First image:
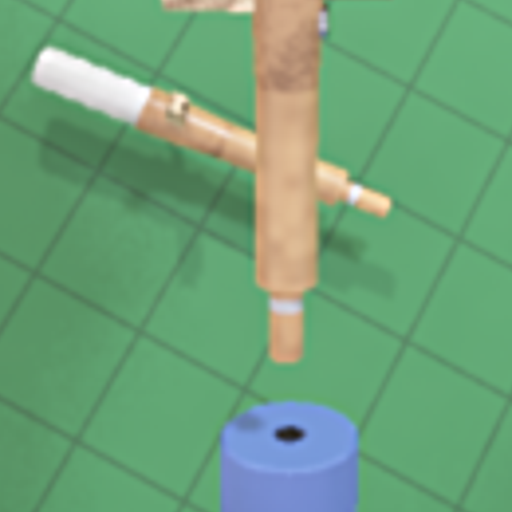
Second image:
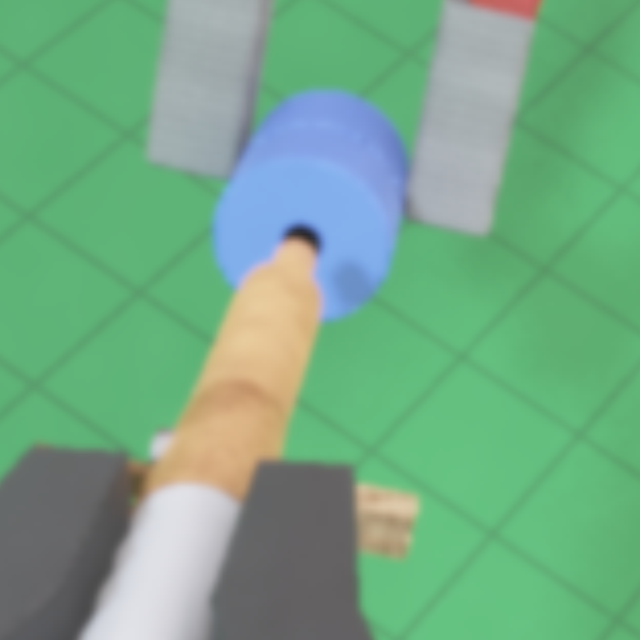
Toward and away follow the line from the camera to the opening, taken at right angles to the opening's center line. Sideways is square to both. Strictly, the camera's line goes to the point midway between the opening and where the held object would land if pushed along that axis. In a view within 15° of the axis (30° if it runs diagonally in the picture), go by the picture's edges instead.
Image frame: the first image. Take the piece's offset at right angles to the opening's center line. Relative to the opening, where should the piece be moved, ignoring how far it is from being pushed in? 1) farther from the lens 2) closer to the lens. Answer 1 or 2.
1
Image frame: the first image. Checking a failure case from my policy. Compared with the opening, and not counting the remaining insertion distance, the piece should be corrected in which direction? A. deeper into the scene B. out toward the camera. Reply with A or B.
A
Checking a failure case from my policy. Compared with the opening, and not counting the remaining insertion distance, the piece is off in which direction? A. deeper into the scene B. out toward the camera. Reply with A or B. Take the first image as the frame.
B
